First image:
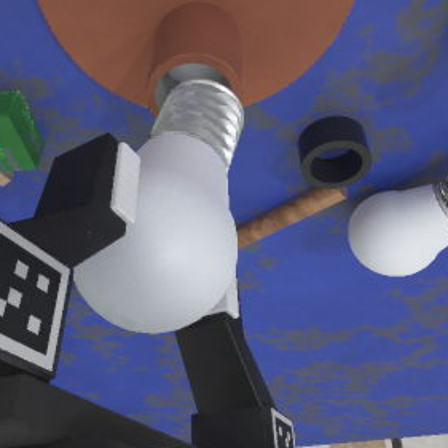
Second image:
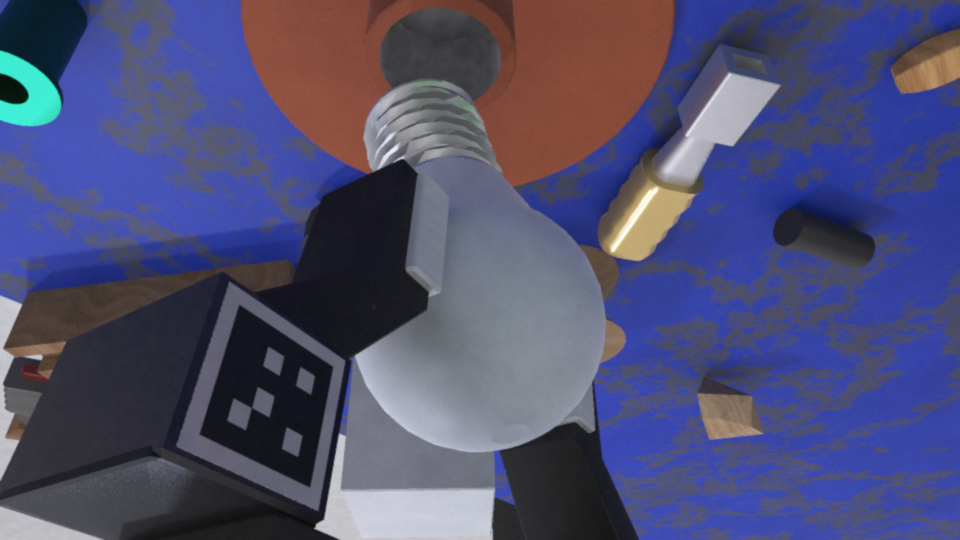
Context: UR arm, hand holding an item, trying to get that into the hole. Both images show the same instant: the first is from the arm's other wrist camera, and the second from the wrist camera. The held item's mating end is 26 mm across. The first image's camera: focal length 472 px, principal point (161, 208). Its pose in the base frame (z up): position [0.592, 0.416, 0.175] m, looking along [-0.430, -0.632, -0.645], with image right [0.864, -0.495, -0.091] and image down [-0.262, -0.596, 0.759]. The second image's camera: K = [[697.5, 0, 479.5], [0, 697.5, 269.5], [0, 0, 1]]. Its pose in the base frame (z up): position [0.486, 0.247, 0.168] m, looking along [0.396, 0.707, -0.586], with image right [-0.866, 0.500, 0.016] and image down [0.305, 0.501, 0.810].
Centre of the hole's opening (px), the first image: (193, 97)
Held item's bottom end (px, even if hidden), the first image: (205, 110)
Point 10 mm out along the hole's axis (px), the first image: (192, 115)
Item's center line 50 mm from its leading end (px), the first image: (157, 235)
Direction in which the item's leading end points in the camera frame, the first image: [0.30, -0.76, 0.57]
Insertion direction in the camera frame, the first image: [0.09, -0.76, 0.64]
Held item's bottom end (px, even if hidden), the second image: (421, 125)
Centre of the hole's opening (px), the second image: (440, 61)
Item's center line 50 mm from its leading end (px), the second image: (473, 306)
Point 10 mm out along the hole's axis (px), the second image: (439, 91)
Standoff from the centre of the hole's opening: 14.2 mm
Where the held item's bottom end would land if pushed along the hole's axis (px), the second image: (423, 83)
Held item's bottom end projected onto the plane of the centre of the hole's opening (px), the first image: (206, 83)

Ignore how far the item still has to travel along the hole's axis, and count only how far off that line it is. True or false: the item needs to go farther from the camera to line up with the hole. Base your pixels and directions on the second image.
False

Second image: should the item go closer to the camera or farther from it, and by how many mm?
closer to the camera, 6.3 mm

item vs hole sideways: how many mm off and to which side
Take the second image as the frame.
3.5 mm, left

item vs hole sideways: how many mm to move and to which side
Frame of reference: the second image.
3.5 mm, right

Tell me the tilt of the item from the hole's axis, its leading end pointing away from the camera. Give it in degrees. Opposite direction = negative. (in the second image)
4

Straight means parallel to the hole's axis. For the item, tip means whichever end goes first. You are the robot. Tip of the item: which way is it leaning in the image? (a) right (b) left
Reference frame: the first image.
a

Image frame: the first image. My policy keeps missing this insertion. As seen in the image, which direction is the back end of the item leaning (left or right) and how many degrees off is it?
Left, 13 degrees

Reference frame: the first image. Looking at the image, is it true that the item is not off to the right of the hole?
No

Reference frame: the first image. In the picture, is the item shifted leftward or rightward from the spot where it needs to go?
It's shifted rightward.

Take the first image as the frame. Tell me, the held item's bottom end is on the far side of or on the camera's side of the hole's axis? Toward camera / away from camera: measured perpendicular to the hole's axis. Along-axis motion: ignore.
Camera's side
